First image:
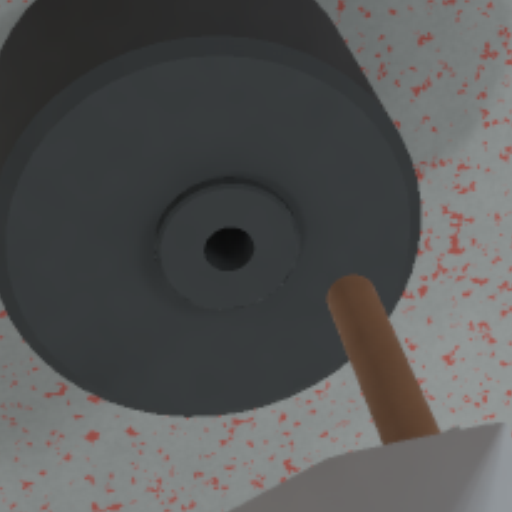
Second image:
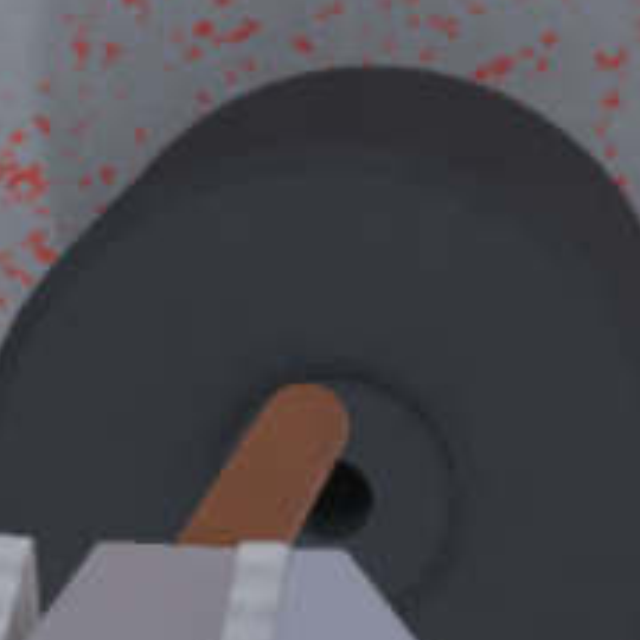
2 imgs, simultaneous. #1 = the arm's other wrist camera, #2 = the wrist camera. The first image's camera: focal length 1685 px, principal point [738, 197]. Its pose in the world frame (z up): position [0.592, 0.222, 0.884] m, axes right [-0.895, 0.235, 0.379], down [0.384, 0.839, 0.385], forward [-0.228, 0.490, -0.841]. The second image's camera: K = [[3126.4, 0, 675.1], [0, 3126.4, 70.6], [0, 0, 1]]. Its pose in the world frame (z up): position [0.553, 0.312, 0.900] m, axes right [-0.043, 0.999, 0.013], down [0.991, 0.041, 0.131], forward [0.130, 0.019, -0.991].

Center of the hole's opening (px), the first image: [229, 249]
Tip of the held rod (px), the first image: [351, 297]
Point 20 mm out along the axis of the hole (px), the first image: [257, 341]
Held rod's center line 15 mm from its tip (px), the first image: [382, 369]
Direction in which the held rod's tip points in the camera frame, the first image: [-0.37, -0.35, 0.86]
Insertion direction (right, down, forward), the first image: [-0.38, -0.38, 0.84]
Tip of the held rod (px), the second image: [304, 425]
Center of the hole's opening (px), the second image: [330, 499]
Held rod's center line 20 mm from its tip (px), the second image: [240, 534]
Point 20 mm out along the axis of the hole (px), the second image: [293, 604]
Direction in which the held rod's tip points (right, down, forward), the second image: [0.03, -0.13, 0.99]
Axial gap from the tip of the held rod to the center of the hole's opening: 18.8 mm
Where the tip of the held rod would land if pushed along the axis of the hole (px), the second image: [339, 345]
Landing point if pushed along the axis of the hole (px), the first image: [316, 216]

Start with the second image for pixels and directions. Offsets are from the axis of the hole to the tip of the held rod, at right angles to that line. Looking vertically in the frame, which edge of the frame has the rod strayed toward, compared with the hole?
The top edge

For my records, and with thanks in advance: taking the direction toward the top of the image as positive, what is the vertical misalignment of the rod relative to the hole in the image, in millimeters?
+9.0 mm

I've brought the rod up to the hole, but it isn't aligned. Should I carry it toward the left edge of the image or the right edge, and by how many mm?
The left edge, 0.6 mm

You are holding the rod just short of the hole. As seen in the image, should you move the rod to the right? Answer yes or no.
No

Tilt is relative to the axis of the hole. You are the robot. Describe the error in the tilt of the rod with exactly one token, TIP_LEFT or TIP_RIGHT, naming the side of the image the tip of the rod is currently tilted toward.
TIP_RIGHT

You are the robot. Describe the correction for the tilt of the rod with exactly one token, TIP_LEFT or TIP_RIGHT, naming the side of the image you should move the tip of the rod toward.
TIP_LEFT
